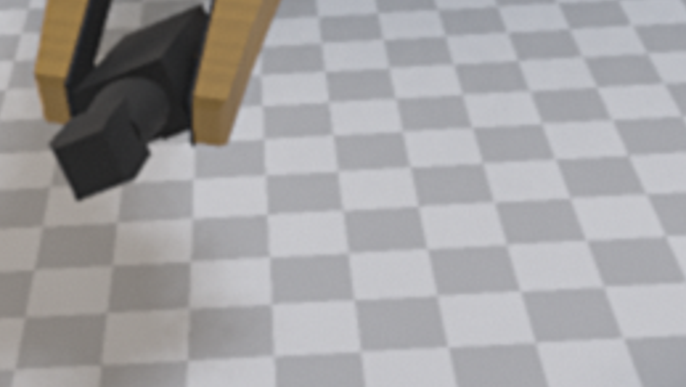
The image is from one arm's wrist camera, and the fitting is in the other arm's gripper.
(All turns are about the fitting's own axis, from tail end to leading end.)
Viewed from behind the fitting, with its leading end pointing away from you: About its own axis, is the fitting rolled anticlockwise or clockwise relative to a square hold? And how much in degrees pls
29.4 degrees clockwise

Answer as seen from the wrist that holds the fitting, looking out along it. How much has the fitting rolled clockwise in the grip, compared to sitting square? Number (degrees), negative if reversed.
29.4

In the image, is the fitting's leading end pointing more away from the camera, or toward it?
Toward

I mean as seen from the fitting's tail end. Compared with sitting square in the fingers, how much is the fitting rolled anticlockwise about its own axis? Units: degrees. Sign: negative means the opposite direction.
-29.4
